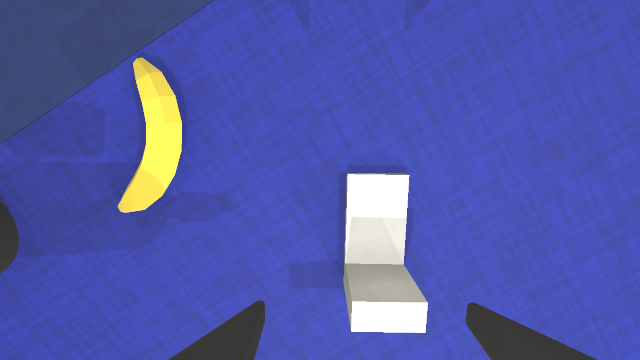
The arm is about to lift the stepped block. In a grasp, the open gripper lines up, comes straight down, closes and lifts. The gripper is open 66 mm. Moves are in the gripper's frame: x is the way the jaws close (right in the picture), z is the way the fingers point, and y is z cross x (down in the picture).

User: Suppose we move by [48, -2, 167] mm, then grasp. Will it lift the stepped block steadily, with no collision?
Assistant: No

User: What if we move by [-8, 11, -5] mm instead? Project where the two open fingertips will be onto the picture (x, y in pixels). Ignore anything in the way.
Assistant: [237, 352] and [447, 355]

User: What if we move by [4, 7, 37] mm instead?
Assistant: [288, 276] and [434, 278]

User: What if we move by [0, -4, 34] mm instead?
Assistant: [279, 257] and [429, 259]

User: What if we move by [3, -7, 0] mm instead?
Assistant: [272, 292] and [476, 294]
